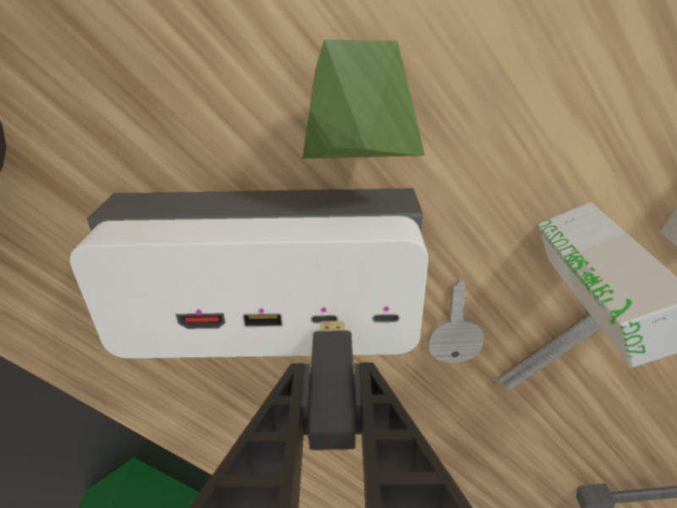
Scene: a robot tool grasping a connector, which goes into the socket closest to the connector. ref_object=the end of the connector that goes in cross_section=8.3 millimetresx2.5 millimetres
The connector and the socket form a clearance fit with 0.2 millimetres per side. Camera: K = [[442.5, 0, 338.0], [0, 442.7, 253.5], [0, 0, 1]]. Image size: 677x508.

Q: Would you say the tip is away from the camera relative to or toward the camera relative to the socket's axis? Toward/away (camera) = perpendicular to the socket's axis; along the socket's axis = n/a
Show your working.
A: Tip at [332, 323], socket at [324, 319]
Gap along the axis ≈ 3.2 mm
Pushed straight in, it lands at [332, 317]
Its miss has a component of 1.9 px toward the camera
Scale that way ≈ 2.29 px/mm
Offset = 1.9 / 2.29 = 0.8 mm
Answer: Toward
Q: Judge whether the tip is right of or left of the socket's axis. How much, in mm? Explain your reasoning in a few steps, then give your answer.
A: Tip at [332, 323], socket at [324, 319]
Gap along the axis ≈ 3.2 mm
Pushed straight in, it lands at [332, 317]
Its miss has a component of 8.3 px right
Scale that way ≈ 2.96 px/mm
Offset = 8.3 / 2.96 = 2.8 mm
Answer: 2.8 mm right
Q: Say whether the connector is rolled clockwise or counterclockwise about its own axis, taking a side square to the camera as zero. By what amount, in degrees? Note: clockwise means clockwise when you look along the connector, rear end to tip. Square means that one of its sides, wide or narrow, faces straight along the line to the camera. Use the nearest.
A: 1 deg counterclockwise
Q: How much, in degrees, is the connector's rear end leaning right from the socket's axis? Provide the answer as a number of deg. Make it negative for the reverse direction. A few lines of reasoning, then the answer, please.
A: Tip at [332, 323]
30 mm back along its center line: [332, 396]
If it were straight, that would be at [331, 396]
The difference has a component of 0.4 px right
At about 3.65 px/mm, that's 0.4 / 3.65 = 0.1 mm
Its rear end leans asin(0.1 / 30) = 0° that way
Answer: 0
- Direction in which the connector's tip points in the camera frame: [-0.01, -0.53, 0.85]
